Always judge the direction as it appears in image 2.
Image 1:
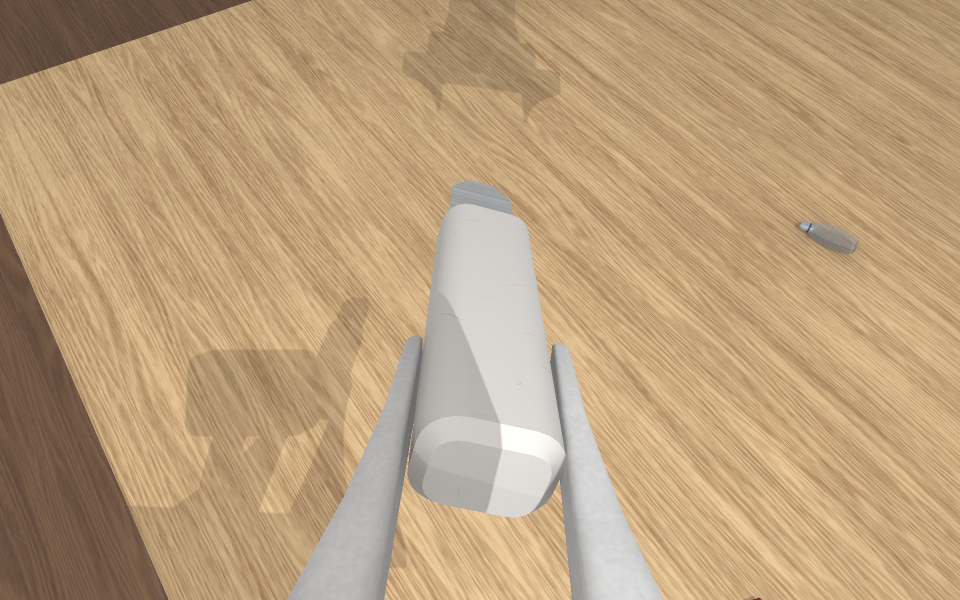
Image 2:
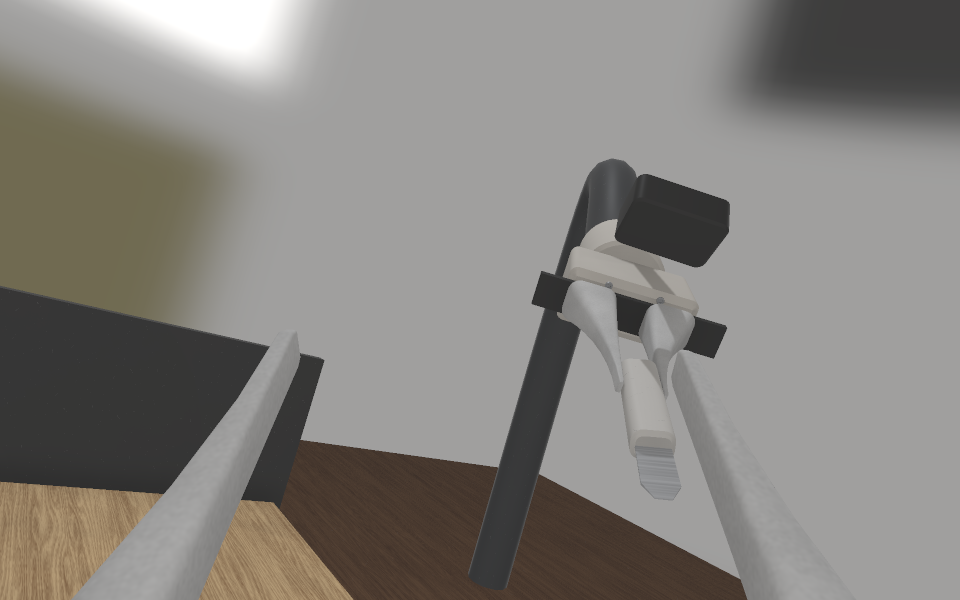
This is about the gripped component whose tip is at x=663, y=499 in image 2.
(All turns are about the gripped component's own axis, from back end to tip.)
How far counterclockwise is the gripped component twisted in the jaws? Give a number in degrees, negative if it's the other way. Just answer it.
13
